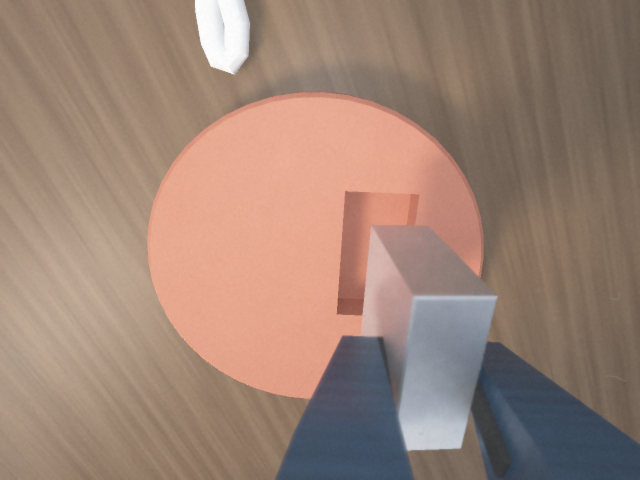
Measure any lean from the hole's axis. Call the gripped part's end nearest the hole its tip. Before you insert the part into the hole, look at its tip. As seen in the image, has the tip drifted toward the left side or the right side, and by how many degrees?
The left side, 4.9 degrees
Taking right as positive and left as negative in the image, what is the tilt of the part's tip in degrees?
-4.9°
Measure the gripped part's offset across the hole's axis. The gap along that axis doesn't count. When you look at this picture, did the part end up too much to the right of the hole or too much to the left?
right
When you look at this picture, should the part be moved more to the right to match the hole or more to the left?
left
